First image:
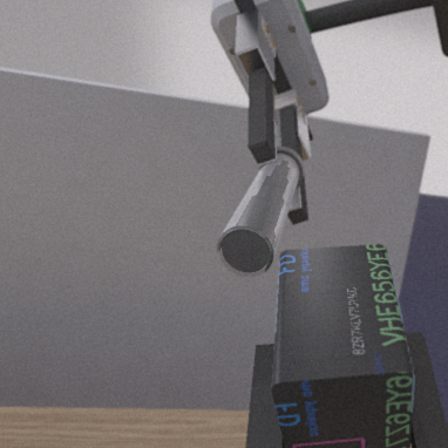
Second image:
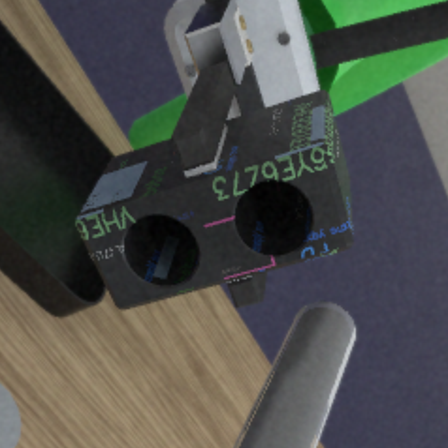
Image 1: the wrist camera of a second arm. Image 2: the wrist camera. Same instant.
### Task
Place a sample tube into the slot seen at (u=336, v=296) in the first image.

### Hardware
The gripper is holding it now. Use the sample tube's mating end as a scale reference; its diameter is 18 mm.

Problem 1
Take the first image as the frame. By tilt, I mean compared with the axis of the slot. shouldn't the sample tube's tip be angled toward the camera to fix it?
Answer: no
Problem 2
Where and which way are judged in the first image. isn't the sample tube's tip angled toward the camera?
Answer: yes
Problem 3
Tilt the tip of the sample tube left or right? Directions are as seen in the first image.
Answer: Right
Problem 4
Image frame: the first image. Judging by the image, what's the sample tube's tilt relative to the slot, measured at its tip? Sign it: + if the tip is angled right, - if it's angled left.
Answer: -5°
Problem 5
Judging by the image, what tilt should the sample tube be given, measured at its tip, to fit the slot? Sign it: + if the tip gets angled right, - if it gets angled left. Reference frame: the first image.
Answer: 5°
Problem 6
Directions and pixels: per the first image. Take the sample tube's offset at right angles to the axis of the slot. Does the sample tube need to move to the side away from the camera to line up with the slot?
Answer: Yes
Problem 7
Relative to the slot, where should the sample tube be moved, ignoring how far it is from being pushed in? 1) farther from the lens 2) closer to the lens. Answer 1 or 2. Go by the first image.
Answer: 1
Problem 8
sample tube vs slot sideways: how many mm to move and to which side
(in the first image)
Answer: 28.9 mm, right
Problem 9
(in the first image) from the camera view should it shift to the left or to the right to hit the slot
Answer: to the right
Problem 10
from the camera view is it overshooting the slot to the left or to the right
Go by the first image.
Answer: to the left
